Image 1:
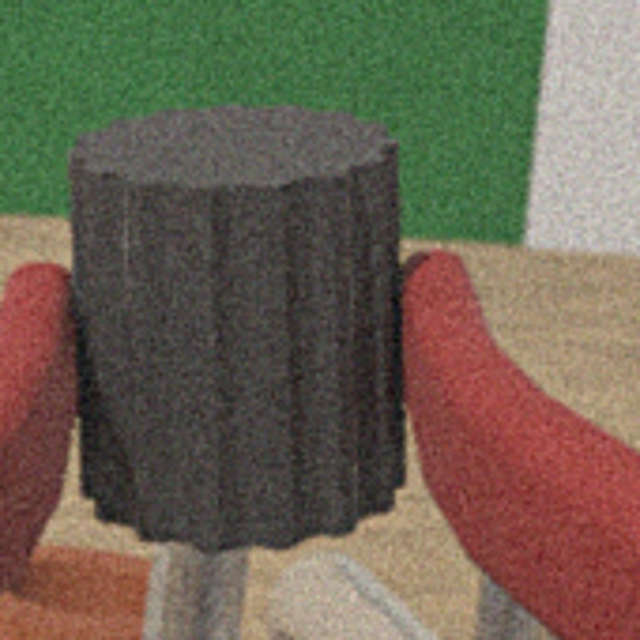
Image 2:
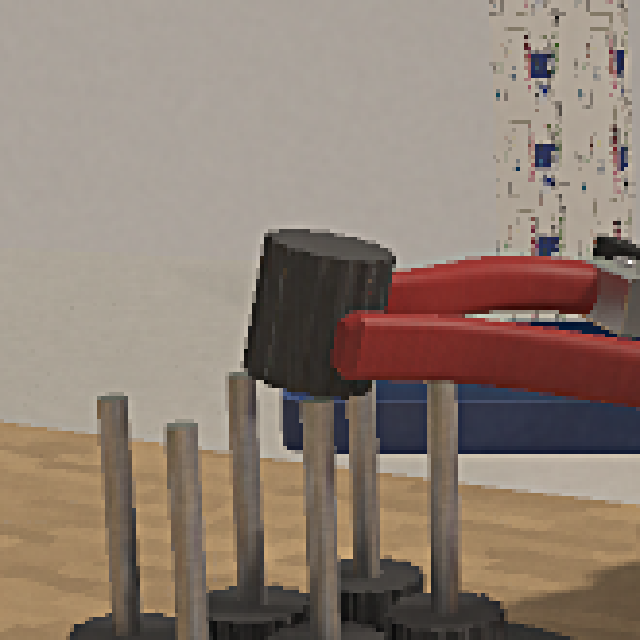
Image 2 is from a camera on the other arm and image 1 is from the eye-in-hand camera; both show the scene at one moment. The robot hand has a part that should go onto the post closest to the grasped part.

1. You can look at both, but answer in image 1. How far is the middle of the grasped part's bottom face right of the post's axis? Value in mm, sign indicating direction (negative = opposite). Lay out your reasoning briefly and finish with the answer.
Lower end at (243, 481), post at (212, 537)
Gap along the axis ≈ 3.8 mm
Pushed straight on, it lands at (236, 537)
Its miss has a component of 24.5 px right
Scale that way ≈ 14.55 px/mm
Offset = 24.5 / 14.55 = 1.7 mm
=> +1.7
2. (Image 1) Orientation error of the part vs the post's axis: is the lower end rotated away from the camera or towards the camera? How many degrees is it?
10° away
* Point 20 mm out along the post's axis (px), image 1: (247, 242)
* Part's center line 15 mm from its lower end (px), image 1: (236, 268)
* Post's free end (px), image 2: (316, 400)
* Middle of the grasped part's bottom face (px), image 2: (306, 377)
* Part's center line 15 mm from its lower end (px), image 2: (321, 293)
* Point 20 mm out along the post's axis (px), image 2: (311, 285)
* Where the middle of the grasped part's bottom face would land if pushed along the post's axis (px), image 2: (307, 399)
